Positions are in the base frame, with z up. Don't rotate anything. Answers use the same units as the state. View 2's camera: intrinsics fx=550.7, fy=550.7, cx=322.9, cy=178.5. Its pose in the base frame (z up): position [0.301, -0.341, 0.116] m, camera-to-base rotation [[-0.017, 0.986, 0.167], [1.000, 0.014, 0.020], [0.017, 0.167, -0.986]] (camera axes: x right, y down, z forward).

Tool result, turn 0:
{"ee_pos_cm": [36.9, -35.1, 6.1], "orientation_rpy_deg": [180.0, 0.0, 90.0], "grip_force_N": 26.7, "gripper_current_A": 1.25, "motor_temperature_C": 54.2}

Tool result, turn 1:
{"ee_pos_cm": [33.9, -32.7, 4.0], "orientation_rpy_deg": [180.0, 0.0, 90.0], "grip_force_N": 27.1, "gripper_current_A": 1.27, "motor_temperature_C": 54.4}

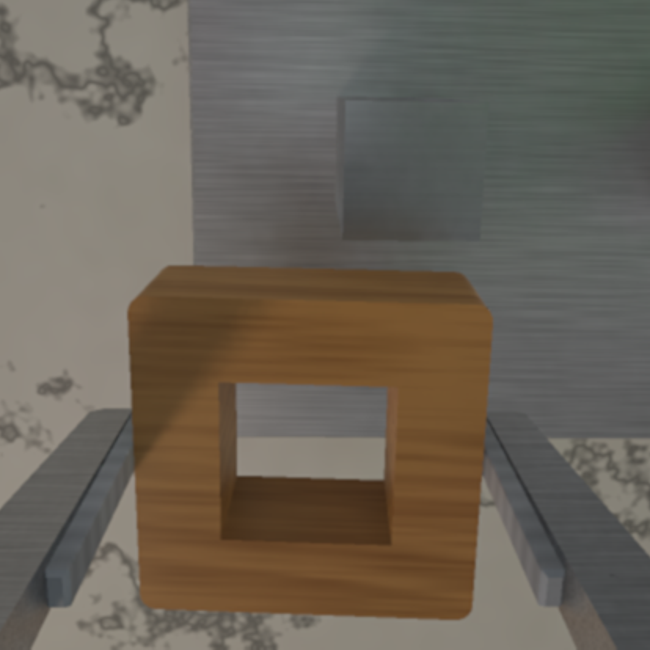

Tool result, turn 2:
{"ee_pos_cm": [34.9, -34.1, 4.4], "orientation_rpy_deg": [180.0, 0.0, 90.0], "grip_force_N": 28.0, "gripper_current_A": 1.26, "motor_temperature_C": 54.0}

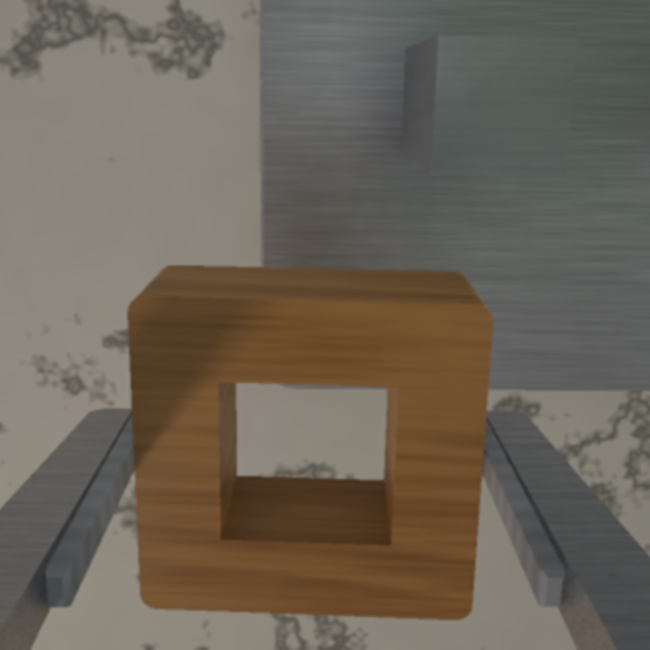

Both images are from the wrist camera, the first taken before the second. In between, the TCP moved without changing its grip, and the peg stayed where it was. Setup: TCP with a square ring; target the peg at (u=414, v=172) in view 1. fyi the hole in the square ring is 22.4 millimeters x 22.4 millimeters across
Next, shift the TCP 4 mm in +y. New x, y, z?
[34.9, -33.7, 4.4]
